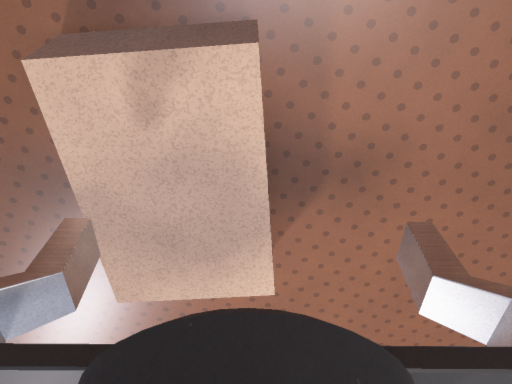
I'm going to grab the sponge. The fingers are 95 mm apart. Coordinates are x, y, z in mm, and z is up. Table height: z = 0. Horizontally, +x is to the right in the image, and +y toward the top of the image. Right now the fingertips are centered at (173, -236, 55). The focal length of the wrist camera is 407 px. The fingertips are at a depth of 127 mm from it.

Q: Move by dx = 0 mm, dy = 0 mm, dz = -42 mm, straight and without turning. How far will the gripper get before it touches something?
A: About 25 mm

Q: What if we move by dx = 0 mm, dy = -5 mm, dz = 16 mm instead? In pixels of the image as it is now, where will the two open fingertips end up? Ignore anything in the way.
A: (81, 288) and (414, 291)

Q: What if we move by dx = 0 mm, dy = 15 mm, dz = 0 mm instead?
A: (84, 197) and (411, 201)

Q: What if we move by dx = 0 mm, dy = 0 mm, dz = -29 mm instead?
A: (120, 186) and (378, 189)

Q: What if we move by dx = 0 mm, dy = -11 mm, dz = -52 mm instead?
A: (140, 177) and (360, 180)

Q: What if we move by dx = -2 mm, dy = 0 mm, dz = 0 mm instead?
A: (90, 237) and (395, 240)

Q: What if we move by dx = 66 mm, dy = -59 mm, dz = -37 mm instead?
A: (290, 279) and (492, 281)
